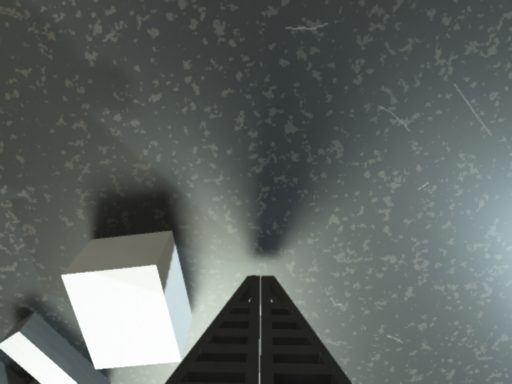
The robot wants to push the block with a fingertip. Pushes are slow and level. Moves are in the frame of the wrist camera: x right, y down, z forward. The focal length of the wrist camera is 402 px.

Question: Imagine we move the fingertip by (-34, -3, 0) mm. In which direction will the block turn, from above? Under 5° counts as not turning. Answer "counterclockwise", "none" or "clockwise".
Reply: counterclockwise

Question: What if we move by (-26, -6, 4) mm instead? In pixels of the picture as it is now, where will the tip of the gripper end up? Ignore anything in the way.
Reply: (184, 259)

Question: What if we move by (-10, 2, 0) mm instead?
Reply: (231, 287)

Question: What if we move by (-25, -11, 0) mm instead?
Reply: (186, 247)
